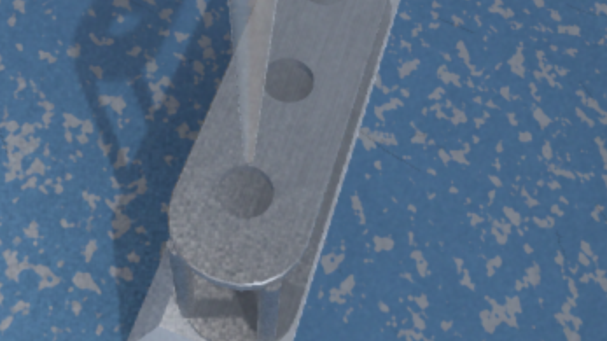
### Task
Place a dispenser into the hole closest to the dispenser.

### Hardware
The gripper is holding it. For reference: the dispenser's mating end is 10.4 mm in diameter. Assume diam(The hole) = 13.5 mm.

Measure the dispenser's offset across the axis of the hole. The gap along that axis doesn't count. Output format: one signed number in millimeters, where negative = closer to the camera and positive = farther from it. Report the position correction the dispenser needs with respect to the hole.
1
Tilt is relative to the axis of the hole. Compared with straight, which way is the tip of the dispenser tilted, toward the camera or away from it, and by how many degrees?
Toward the camera, 16°
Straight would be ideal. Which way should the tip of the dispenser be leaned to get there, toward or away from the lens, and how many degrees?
Away from the lens, 16°
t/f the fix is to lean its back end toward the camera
true
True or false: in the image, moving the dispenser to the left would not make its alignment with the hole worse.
True
